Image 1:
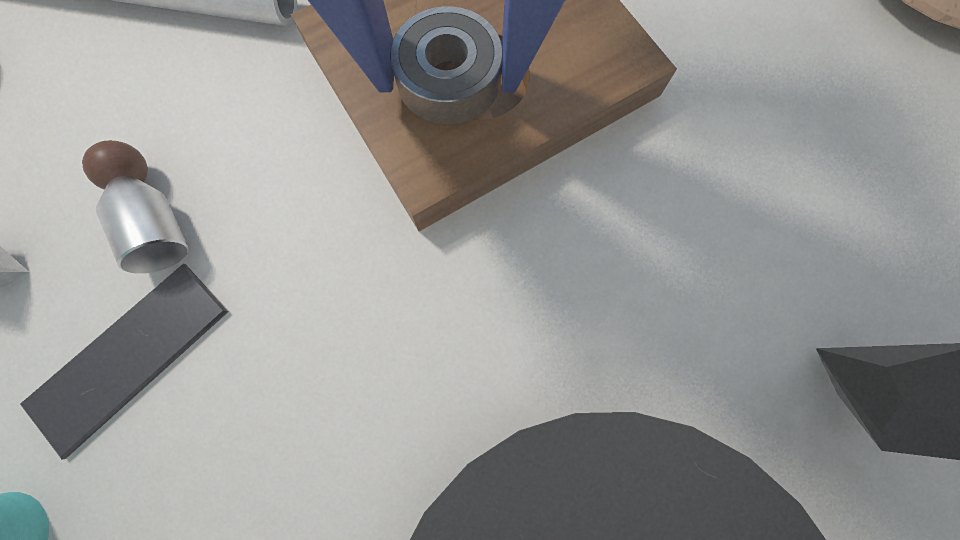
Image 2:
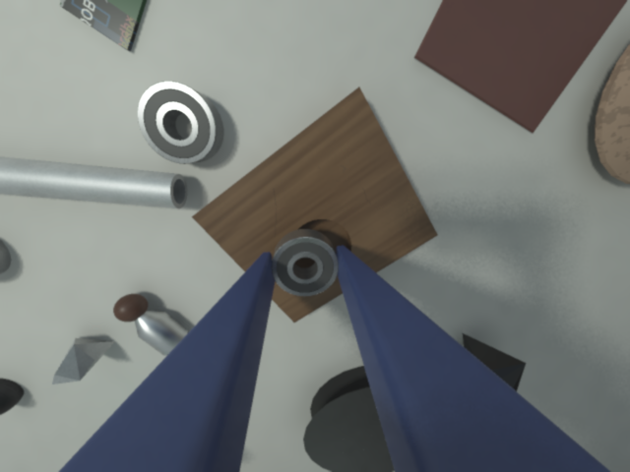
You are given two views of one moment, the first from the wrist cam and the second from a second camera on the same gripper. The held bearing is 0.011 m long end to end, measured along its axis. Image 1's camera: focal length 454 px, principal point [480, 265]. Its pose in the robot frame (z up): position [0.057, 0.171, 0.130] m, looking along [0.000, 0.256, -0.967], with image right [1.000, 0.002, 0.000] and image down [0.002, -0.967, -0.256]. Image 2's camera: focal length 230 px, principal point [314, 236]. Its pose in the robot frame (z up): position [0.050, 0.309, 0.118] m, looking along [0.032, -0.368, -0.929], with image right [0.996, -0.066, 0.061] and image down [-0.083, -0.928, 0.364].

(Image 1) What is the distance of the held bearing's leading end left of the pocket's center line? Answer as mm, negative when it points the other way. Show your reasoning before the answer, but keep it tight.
Leading end at [449, 78], pocket at [478, 74]
Gap along the axis ≈ 2.3 mm
Pushed straight in, it lands at [449, 83]
Its miss has a component of 28.9 px left
Scale that way ≈ 3.36 px/mm
Offset = 28.9 / 3.36 = 8.6 mm
Final answer: +8.6
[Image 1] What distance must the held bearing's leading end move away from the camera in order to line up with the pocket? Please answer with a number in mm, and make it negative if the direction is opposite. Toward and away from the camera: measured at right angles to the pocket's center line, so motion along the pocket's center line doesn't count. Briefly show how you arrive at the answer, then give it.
Image 1: leading end at [449, 78], pocket at [478, 74]
Image 2: leading end at [304, 257], pocket at [321, 248]
Let g be the gap along the axis, d the offset away from image 1's camera, and s the offset to the right in image 1
s ≈ -8.6 mm
In image 1 it looks -1.0 mm out along the axis: 0.61 g + 0.79 d + 0.04 s = -1.0
In image 2 it looks 2.8 mm out along the axis: 0.42 g - 0.9 d + 0.06 s = 2.8
Solving: g = 2.3 mm, d = -2.6 mm
Final answer: +2.6
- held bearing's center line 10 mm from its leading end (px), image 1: [446, 53]
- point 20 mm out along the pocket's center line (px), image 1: [477, 22]
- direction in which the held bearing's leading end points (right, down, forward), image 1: [0.00, 0.26, 0.97]
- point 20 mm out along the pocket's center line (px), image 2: [325, 268]
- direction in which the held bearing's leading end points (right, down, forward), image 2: [-0.06, -0.36, 0.93]
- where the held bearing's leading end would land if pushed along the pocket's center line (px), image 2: [304, 255]
